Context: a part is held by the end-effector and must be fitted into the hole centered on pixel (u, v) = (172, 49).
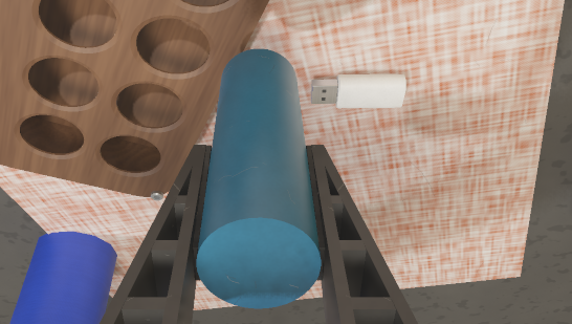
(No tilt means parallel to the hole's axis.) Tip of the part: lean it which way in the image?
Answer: Left
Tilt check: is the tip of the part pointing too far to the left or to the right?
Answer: right
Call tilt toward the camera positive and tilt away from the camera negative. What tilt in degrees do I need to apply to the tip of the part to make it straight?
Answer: +16°
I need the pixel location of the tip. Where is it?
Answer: (259, 83)
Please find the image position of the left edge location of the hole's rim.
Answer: (135, 45)
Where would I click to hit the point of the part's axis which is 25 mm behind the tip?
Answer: (258, 120)
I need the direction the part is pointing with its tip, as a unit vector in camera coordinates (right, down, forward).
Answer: [0.00, -0.45, 0.89]
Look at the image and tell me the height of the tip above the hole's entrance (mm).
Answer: 16.0
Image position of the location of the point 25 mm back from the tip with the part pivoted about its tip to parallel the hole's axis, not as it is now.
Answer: (258, 137)
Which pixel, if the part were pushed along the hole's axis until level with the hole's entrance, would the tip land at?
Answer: (259, 53)
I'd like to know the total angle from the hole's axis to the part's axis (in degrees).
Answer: 16
